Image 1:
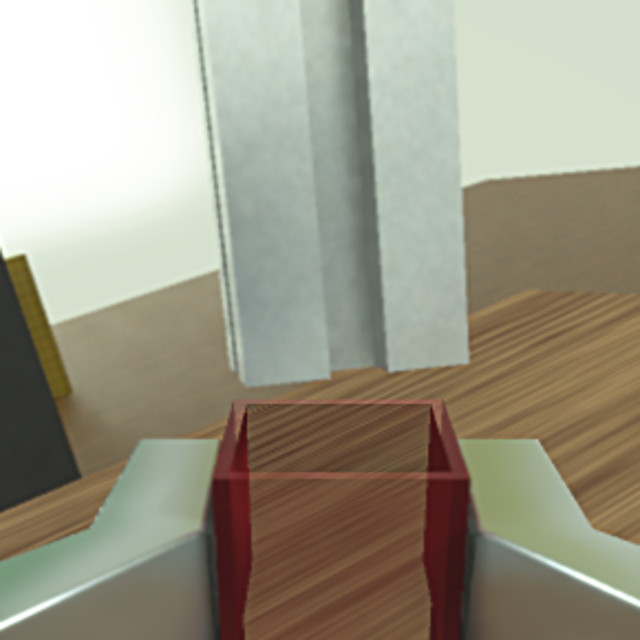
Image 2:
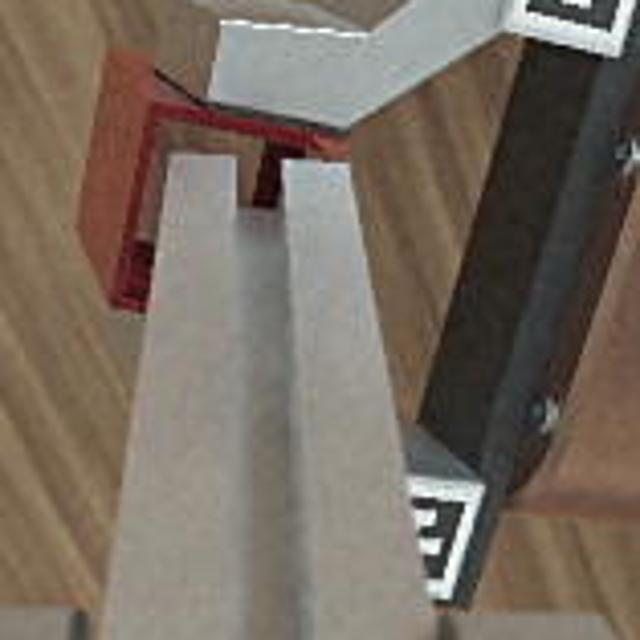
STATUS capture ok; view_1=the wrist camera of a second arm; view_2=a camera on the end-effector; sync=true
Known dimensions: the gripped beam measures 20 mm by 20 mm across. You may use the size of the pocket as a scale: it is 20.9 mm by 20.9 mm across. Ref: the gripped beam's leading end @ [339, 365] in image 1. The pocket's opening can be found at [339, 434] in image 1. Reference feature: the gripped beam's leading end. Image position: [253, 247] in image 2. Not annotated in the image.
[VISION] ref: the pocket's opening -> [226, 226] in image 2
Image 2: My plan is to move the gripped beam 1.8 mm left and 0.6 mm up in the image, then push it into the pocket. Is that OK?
Not yet. Tilt the gripped beam's back end 11° right and 3° up in the image, pivoting on its leading end. Twist it 10° clockwise, as seen from its back end. Then make that move, and slide it straight in.

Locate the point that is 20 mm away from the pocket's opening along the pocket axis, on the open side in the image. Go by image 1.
[341, 232]

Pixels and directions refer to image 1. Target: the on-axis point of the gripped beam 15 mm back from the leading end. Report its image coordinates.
[325, 202]

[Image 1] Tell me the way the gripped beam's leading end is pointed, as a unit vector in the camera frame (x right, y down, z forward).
[0.09, 0.95, 0.29]

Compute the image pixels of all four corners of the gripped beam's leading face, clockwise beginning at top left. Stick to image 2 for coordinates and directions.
[170, 152], [348, 163], [332, 337], [164, 326]

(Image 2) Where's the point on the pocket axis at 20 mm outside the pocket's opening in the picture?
[258, 270]

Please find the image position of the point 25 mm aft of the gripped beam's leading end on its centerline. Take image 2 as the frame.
[254, 318]

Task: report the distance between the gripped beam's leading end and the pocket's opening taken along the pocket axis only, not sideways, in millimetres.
7.8

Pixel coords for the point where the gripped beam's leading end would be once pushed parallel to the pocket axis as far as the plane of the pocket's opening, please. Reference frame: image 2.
[241, 231]

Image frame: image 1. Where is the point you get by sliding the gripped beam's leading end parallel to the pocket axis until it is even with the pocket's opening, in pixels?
[338, 441]
